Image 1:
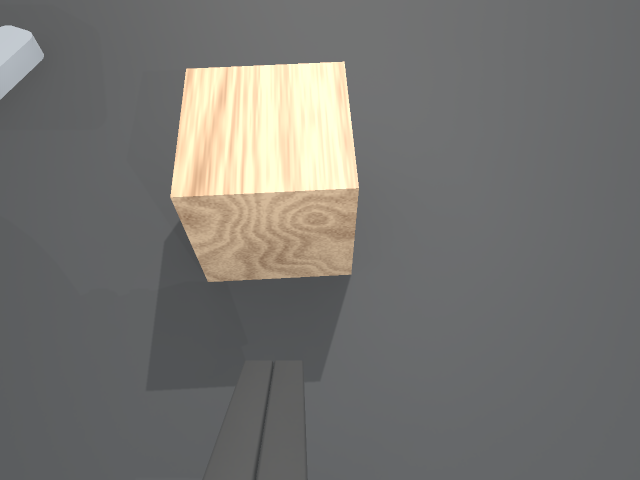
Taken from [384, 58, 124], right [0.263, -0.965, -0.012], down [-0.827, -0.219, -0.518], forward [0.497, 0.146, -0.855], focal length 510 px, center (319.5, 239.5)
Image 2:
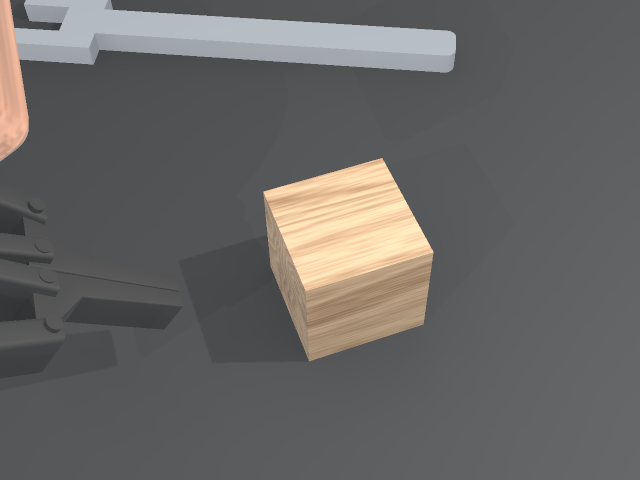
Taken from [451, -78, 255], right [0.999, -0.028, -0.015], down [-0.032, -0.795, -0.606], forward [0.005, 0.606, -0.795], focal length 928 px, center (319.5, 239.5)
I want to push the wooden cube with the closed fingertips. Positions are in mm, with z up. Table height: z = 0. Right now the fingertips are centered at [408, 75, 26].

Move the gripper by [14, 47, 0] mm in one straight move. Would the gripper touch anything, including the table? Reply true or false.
false

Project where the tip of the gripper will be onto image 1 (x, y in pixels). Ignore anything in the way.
[91, 270]

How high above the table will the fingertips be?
26 mm
